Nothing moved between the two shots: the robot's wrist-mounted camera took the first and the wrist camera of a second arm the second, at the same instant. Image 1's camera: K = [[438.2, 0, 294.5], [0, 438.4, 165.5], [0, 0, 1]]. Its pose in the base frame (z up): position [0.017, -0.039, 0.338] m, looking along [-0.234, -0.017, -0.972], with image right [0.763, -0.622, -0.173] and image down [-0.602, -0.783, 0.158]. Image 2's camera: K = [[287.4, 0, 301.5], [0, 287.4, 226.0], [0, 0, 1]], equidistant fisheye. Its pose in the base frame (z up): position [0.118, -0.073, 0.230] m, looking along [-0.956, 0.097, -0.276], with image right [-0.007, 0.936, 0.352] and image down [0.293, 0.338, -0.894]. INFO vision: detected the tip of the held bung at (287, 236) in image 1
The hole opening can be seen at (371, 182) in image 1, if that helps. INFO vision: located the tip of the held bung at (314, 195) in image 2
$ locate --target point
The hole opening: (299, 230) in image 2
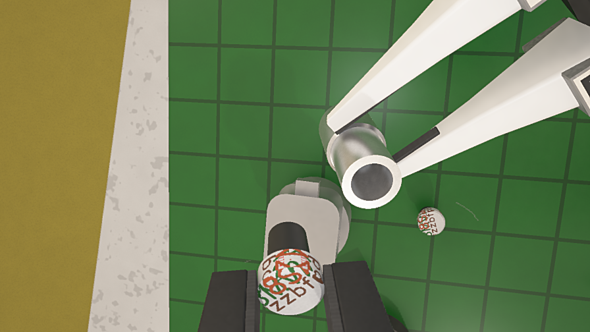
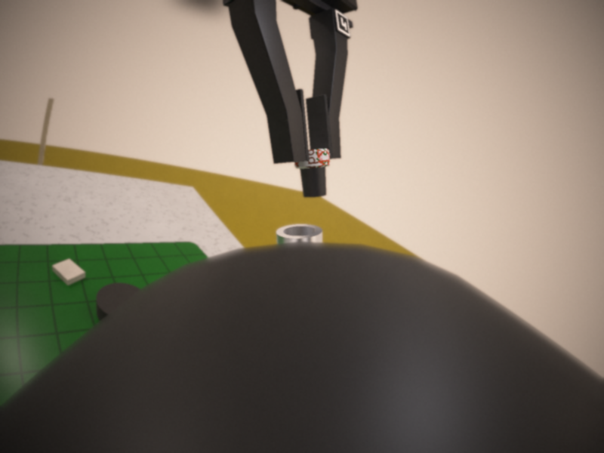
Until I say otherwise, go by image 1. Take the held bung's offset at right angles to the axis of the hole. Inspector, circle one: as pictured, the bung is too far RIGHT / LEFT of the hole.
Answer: Left

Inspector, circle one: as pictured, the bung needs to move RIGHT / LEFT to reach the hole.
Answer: Right

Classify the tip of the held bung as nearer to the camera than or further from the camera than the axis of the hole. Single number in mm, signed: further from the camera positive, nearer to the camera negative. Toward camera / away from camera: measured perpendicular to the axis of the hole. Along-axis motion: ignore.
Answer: +5.5

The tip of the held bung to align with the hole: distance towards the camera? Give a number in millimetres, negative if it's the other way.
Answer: +5.5

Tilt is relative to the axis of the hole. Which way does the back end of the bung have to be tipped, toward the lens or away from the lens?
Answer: Toward the lens

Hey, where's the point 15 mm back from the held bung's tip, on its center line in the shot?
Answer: (289, 270)

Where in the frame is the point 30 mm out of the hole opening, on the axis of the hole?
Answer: (397, 235)

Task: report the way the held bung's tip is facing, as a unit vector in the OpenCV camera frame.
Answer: [-0.06, -0.52, 0.85]

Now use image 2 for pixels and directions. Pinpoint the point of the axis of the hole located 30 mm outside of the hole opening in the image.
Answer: (296, 161)

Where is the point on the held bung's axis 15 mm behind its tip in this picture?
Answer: (312, 167)

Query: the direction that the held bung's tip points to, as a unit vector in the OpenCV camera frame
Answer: [0.09, 0.97, 0.22]

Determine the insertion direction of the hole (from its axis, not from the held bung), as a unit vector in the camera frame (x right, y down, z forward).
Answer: [0.03, 0.96, 0.29]

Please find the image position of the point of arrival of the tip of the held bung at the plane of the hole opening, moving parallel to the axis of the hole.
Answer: (315, 212)

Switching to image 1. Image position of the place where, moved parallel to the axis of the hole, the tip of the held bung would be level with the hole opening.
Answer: (285, 220)

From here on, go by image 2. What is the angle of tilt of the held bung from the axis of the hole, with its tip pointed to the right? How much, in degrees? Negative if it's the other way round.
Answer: +3

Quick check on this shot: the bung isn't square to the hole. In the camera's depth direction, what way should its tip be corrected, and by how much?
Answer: Away from the camera, 4°

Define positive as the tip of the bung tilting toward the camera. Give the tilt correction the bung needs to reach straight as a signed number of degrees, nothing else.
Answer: -4
